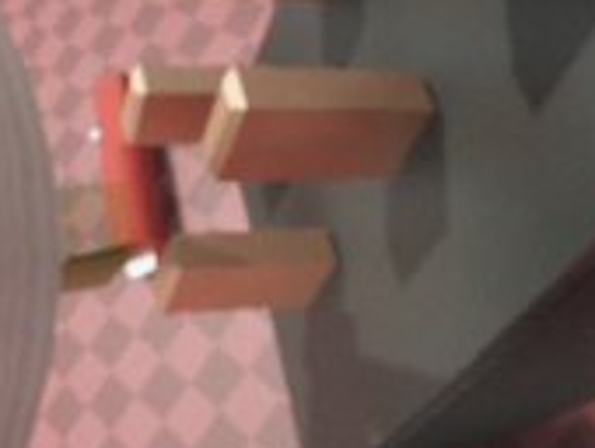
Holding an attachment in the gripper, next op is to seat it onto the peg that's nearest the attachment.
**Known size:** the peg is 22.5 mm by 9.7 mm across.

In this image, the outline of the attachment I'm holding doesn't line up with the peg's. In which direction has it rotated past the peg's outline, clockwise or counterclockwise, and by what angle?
Clockwise, 14°.

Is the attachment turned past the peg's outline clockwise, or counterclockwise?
clockwise

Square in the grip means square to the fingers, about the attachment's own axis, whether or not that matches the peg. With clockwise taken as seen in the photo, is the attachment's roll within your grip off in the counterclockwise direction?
Yes

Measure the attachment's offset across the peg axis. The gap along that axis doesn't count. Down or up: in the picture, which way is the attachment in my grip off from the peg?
up

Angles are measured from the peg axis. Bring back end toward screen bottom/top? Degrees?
Toward screen top, 6°

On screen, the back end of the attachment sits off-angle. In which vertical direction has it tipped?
Down

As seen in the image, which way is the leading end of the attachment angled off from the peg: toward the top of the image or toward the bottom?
top

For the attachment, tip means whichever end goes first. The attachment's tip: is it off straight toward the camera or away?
Away, by 8°.

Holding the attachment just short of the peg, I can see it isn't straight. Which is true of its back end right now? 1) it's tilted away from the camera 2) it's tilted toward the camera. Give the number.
2

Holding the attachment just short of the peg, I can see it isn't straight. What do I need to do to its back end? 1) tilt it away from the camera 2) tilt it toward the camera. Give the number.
1
